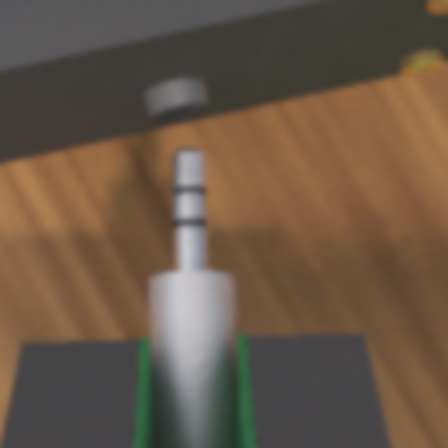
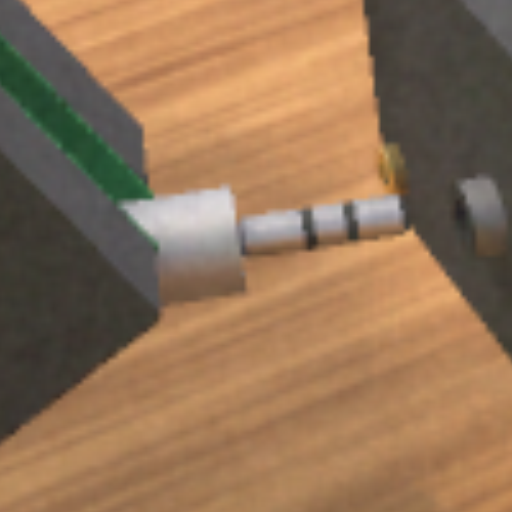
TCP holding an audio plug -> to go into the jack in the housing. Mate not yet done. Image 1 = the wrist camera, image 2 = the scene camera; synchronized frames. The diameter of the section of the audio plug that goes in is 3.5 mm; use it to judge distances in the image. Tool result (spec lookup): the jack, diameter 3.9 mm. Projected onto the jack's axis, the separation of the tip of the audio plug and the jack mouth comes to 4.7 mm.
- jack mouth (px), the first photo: (180, 113)
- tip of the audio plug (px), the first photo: (188, 150)
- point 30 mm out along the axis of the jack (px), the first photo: (246, 380)
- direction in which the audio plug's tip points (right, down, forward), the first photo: [-0.04, -0.99, 0.15]
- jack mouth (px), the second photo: (463, 221)
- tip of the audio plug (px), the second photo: (406, 213)
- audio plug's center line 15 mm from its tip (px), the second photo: (227, 241)
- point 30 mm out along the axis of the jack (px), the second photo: (114, 308)
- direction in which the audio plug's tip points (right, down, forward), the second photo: [0.98, -0.15, 0.13]
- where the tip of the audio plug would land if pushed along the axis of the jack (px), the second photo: (460, 200)
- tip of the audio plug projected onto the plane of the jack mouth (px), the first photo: (178, 109)

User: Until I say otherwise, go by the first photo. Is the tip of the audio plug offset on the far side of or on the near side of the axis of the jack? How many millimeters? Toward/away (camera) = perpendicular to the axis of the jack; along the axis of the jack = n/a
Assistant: near side, 1.9 mm

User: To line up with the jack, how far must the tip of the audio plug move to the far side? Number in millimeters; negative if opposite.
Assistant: +1.9

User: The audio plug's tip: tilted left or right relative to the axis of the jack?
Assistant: right

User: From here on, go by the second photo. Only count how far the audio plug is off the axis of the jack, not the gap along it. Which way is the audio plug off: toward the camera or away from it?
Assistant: Toward the camera, 0.7 mm.

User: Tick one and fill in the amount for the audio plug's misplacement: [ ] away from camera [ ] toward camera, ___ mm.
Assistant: Toward camera, 0.7 mm
